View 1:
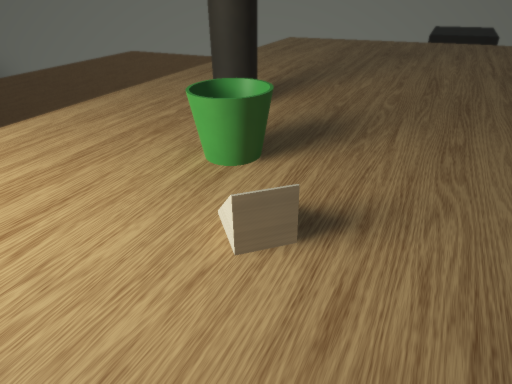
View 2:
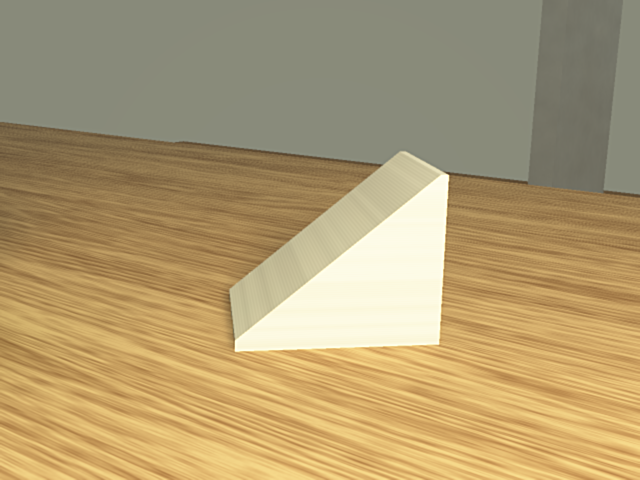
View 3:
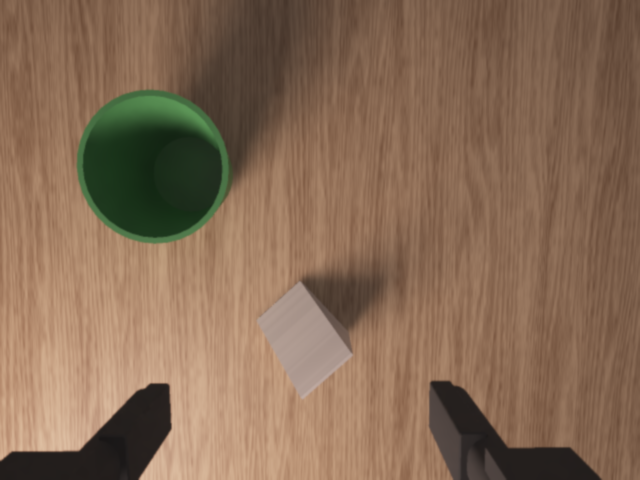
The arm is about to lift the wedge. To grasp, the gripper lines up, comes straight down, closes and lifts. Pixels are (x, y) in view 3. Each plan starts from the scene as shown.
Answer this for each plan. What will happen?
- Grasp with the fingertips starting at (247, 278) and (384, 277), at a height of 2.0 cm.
The fingers miss it, and close on air.
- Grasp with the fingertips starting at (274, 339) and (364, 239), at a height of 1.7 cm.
A finger hits the wedge on the way in.
